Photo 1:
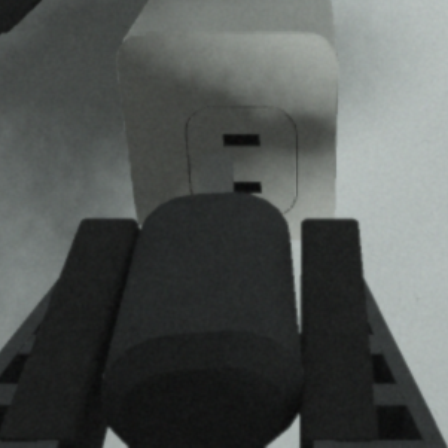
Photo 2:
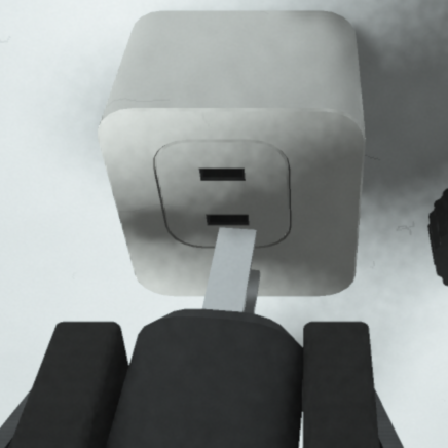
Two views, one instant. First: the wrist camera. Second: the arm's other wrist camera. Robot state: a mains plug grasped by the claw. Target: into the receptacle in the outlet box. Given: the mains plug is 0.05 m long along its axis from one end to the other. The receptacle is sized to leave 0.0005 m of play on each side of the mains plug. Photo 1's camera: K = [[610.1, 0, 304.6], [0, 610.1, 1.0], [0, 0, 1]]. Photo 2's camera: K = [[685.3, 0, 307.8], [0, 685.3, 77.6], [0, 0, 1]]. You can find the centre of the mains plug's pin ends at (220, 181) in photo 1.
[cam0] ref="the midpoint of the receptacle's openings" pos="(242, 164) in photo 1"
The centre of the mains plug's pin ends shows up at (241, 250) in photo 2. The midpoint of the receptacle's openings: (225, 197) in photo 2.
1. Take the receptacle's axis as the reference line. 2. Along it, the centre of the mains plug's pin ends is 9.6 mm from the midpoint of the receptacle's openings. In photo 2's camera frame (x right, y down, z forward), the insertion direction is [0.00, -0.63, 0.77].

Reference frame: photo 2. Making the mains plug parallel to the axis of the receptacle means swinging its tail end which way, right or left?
Right

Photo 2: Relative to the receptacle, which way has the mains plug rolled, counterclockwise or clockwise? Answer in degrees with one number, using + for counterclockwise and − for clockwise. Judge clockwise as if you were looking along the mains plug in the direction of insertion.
0

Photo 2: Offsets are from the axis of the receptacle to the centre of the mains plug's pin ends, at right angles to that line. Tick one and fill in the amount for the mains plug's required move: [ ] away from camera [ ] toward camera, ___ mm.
Toward camera, 2.5 mm

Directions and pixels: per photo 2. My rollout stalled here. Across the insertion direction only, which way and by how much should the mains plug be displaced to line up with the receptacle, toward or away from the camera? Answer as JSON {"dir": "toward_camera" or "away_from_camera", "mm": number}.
{"dir": "toward_camera", "mm": 2.5}

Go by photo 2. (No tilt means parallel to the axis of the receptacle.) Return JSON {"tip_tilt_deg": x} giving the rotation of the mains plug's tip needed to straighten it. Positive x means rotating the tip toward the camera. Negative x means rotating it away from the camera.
{"tip_tilt_deg": -4}

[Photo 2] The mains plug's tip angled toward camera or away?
toward

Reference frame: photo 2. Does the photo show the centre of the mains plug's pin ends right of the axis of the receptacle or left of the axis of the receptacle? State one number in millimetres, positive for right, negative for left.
3.9

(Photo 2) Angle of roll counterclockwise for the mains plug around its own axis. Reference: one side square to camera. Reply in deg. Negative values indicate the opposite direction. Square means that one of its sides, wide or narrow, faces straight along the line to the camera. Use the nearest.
10

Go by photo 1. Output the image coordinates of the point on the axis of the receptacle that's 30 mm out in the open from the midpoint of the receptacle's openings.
(226, 271)

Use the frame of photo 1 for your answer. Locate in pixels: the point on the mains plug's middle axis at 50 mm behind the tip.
(202, 417)

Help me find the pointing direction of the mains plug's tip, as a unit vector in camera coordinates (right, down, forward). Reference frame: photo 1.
[-0.09, -0.33, 0.94]

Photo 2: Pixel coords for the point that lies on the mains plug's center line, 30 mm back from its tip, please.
(208, 428)

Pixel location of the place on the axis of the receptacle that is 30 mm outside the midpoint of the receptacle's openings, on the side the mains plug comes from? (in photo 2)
(206, 350)

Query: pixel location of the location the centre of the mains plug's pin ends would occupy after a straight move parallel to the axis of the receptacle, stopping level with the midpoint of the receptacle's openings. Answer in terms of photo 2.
(245, 208)

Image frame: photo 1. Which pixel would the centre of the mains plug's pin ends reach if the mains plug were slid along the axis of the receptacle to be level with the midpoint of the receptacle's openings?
(226, 153)

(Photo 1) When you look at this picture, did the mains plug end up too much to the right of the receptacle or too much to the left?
left

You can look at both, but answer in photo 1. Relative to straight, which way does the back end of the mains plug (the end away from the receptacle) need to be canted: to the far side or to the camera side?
Far side

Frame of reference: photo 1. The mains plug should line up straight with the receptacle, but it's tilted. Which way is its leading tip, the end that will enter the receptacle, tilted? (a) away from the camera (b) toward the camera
a
